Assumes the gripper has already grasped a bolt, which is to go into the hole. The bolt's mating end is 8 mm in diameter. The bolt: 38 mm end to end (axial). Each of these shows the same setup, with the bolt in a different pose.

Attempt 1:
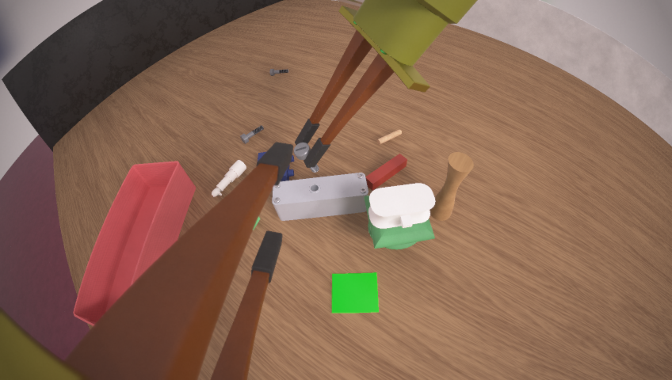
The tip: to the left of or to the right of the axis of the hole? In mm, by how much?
Right, 4.8 mm
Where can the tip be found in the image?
x=315, y=169
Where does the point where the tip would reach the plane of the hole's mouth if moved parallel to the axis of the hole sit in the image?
x=318, y=186

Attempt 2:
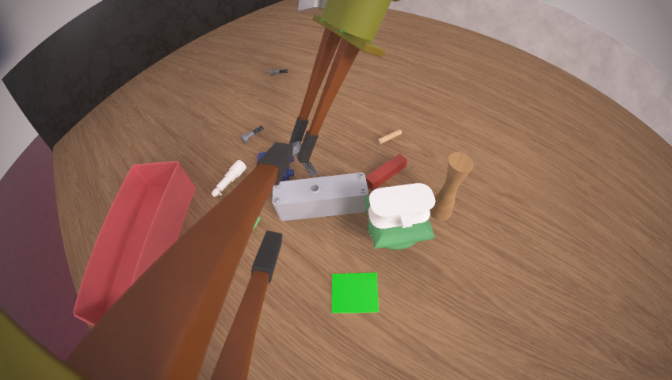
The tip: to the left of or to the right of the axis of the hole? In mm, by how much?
Right, 2.7 mm
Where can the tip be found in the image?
x=314, y=174
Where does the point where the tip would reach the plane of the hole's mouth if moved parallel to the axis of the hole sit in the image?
x=316, y=186

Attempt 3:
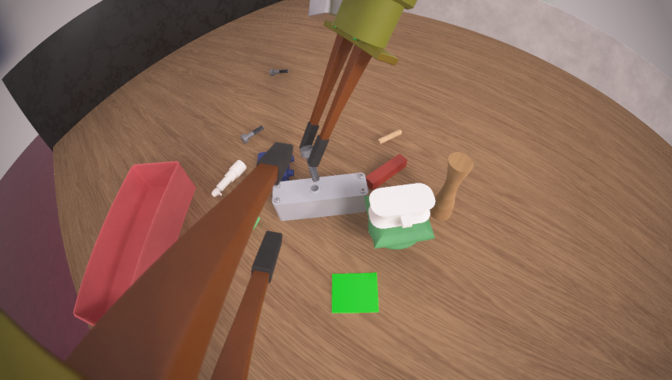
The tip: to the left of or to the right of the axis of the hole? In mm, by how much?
Right, 3.5 mm
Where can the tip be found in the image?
x=316, y=180
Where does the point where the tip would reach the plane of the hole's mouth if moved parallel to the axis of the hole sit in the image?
x=317, y=187

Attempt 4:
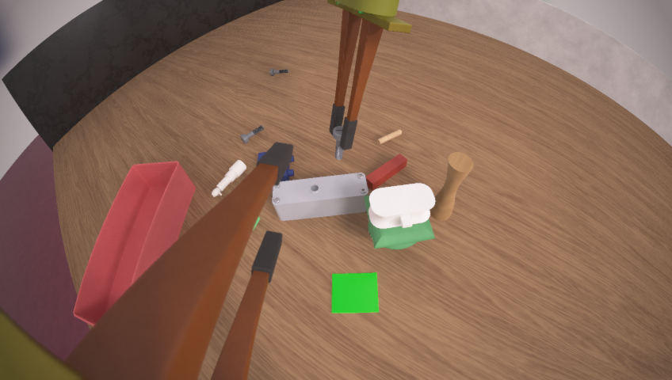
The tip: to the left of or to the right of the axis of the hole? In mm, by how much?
Right, 30.1 mm
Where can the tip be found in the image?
x=338, y=157
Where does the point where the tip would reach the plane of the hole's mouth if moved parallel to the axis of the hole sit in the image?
x=340, y=173

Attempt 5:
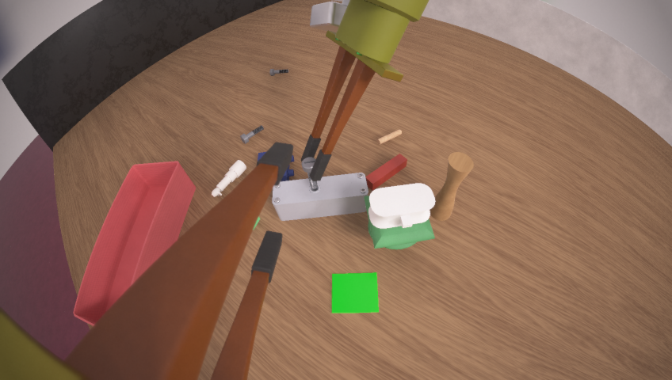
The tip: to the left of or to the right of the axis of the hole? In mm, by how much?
0.0 mm
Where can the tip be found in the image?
x=314, y=186
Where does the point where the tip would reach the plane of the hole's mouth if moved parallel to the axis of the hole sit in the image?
x=314, y=188

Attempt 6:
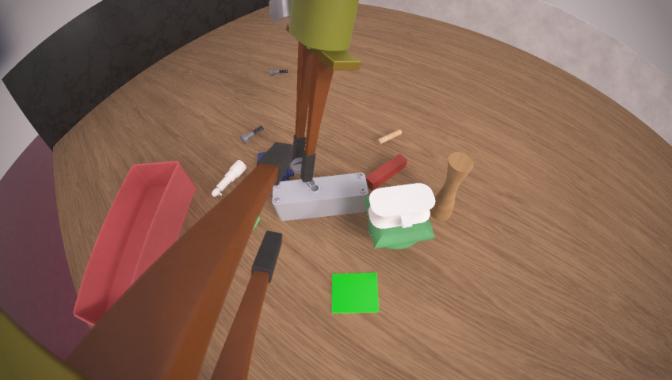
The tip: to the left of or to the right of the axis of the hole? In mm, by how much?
Left, 2.3 mm
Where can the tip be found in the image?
x=311, y=184
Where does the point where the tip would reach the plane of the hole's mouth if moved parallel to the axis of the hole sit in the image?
x=313, y=191

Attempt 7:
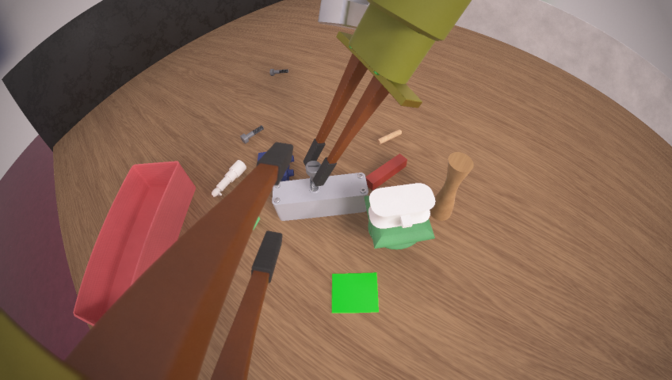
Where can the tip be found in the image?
x=314, y=188
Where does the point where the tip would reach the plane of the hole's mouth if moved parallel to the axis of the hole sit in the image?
x=314, y=190

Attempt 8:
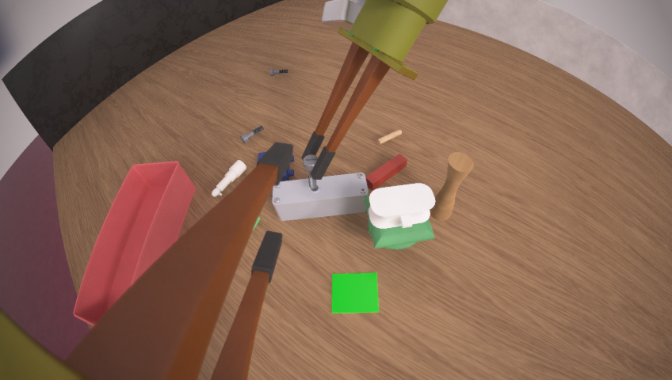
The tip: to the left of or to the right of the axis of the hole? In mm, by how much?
Left, 1.2 mm
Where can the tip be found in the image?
x=312, y=185
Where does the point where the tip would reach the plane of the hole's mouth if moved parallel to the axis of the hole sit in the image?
x=314, y=192
